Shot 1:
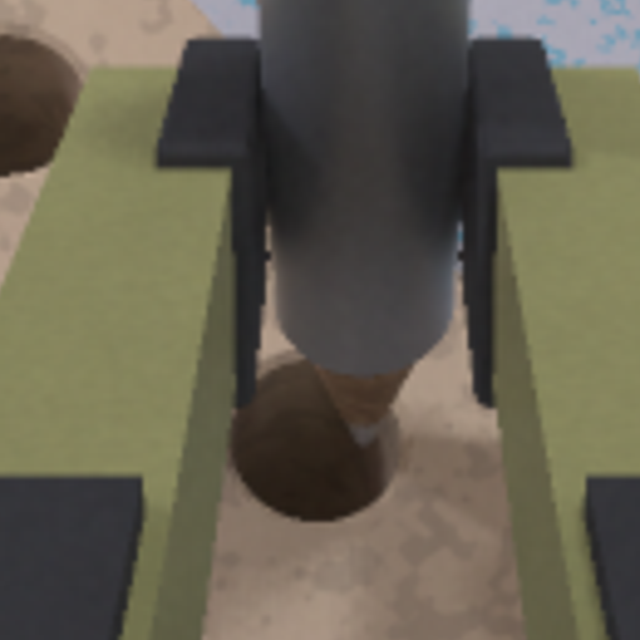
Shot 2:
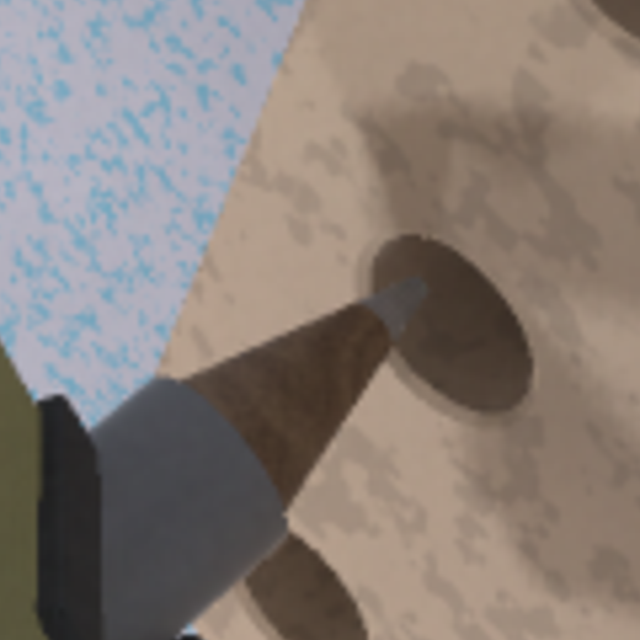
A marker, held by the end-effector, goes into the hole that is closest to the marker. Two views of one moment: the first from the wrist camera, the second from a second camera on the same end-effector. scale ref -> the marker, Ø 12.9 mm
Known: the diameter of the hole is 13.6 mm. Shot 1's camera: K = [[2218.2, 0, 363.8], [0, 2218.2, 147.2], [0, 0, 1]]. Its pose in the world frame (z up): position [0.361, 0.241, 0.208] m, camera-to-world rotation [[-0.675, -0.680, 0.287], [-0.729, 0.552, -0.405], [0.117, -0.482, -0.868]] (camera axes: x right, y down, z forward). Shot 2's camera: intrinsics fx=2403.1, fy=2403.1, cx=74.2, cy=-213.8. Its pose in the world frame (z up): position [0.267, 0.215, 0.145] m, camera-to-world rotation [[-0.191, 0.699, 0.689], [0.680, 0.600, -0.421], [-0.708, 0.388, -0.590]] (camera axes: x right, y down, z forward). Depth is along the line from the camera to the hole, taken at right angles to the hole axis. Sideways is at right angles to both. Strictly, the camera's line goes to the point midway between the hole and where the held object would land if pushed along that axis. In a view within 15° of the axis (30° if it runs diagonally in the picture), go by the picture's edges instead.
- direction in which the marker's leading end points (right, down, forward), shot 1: [0.00, 0.63, 0.78]
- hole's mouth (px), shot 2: (442, 330)
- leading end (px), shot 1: (364, 437)
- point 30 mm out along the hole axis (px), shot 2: (132, 592)
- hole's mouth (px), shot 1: (316, 435)

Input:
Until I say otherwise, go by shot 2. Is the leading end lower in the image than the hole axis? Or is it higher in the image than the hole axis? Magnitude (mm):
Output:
3.2 mm higher

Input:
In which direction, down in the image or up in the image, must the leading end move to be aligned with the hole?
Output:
down
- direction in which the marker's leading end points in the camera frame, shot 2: [0.75, -0.50, 0.43]
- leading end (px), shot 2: (421, 283)
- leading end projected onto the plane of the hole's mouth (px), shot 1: (363, 438)

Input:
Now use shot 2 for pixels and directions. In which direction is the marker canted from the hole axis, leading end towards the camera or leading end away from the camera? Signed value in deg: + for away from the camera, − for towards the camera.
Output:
-12

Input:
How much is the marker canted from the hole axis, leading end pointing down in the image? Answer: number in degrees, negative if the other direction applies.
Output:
-1
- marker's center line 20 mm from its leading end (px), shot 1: (364, 290)
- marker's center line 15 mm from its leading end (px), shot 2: (259, 422)
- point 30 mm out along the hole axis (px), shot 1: (361, 268)
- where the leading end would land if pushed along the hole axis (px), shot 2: (423, 281)
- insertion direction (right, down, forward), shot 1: [-0.12, 0.48, 0.87]
